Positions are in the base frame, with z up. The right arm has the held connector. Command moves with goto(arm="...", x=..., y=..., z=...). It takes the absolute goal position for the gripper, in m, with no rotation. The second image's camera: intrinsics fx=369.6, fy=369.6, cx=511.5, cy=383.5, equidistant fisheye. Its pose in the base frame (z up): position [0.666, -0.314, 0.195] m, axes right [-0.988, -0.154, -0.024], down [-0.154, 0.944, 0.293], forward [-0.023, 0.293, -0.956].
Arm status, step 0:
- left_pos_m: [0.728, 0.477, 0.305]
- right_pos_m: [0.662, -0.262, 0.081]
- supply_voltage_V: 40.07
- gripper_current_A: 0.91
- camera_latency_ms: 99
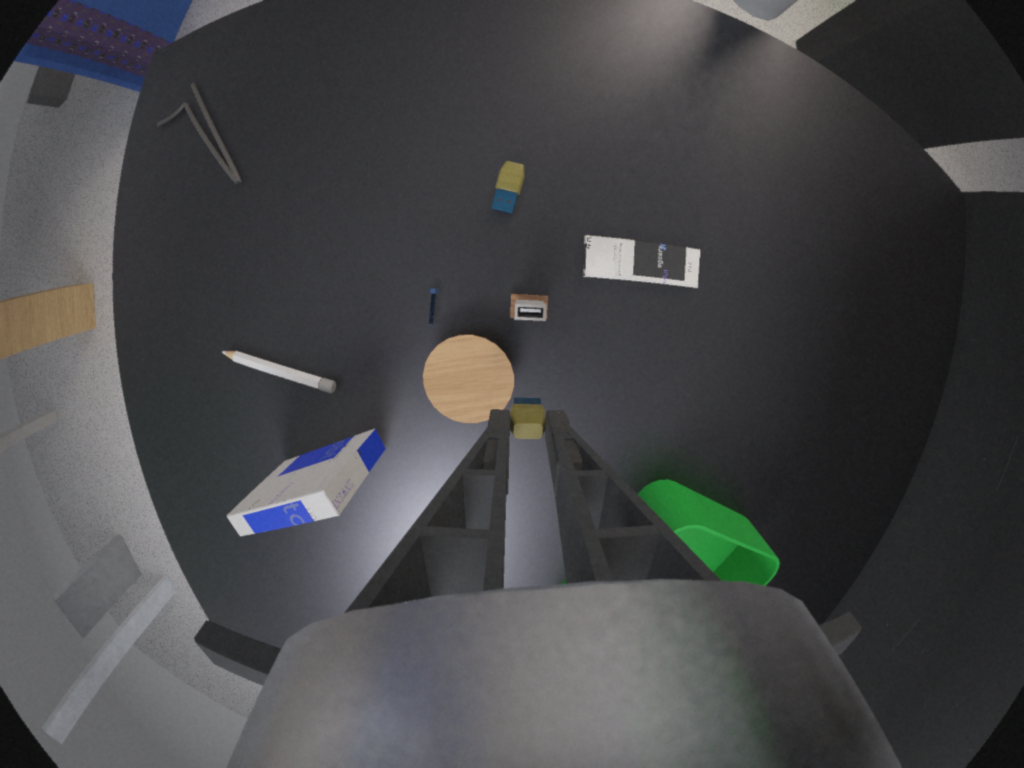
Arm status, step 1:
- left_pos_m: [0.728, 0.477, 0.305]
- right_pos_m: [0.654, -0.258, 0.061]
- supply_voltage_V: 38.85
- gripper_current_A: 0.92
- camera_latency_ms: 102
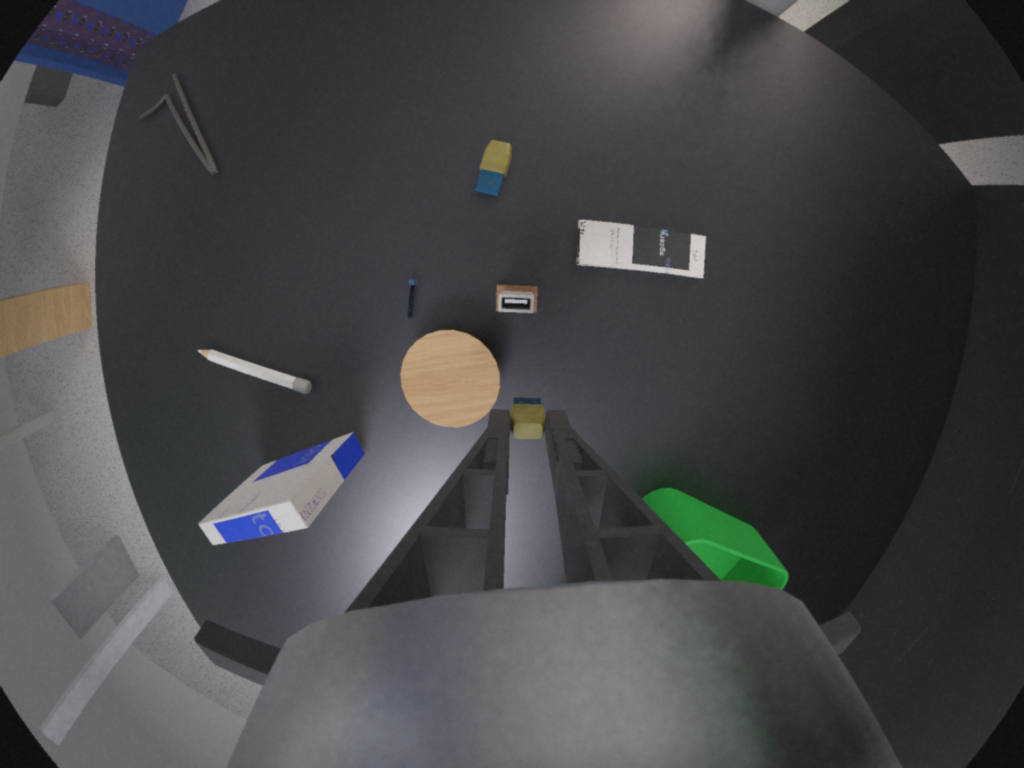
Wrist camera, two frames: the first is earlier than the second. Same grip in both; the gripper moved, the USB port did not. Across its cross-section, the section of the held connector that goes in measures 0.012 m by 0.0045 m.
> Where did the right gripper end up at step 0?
[0.662, -0.262, 0.081]
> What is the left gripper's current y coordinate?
0.477 m
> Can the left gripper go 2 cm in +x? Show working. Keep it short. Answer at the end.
Now at [0.728, 0.477, 0.305]
Move by [0.020, 0.000, 0.000]
x: 0.728 + 0.020 = 0.748
y: 0.477 + 0.000 = 0.477
z: 0.305 + 0.000 = 0.305
Final answer: goto(arm="left", x=0.748, y=0.477, z=0.305)
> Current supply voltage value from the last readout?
38.85 V
